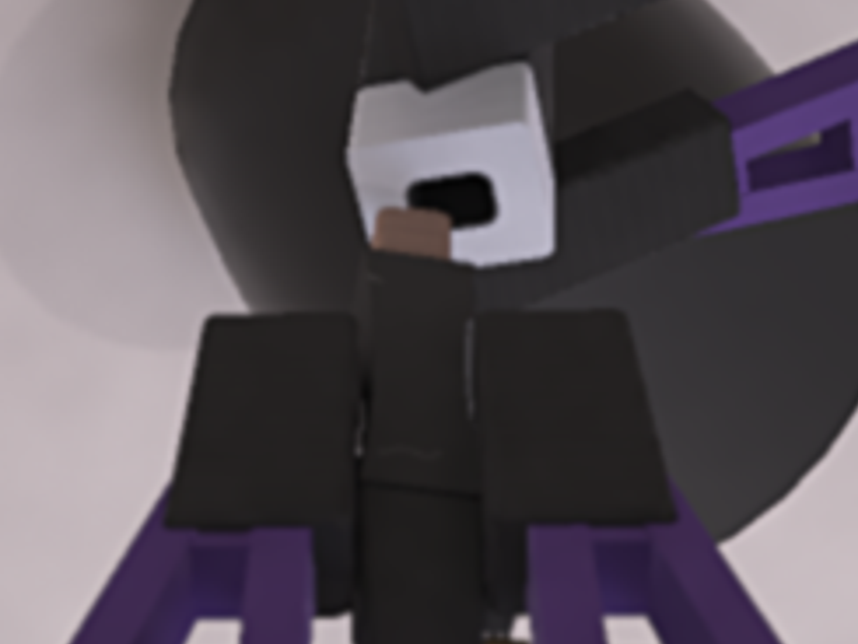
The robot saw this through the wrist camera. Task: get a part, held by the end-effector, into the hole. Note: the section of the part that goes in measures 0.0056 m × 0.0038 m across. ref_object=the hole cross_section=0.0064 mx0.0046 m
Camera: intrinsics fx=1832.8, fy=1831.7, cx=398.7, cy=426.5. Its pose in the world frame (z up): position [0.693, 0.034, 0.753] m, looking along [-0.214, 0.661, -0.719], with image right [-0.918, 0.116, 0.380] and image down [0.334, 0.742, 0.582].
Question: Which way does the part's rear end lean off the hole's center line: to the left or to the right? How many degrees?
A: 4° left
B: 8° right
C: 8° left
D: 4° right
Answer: D

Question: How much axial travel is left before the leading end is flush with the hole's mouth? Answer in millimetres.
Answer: 2.9 mm

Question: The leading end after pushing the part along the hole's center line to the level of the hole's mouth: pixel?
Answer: (413, 207)

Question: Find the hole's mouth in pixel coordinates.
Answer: (451, 203)

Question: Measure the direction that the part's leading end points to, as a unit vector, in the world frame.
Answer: [-0.37, 0.04, -0.93]

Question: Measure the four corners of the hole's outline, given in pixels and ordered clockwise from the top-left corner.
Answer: (404, 184), (487, 171), (499, 222), (417, 234)

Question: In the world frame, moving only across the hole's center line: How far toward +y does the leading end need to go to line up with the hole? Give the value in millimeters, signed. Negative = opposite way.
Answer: -0.2

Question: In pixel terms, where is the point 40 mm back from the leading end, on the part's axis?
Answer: (417, 607)

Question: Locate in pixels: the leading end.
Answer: (410, 229)

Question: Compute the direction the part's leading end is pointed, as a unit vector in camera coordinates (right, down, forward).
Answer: [0.00, -0.63, 0.78]

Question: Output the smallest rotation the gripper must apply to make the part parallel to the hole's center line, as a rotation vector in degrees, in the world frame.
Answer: [0, 4, 0]

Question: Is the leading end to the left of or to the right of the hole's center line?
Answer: left

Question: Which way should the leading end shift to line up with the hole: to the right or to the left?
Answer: right

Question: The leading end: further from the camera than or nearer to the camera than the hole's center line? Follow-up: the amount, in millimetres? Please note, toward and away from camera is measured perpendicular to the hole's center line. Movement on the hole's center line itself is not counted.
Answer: further, 0.7 mm

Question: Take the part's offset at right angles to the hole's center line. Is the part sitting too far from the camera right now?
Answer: Yes

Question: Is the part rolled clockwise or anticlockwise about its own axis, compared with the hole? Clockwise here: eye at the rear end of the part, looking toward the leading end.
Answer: clockwise

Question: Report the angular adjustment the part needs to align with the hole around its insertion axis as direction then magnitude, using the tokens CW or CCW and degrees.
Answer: CCW 23

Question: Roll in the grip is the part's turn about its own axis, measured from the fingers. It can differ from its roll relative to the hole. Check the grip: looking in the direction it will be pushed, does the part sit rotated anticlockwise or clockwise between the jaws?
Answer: It sits rotated clockwise between the jaws.

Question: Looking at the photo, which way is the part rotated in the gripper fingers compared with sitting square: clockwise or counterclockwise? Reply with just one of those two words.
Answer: clockwise

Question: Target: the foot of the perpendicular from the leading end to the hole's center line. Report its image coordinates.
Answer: (450, 225)
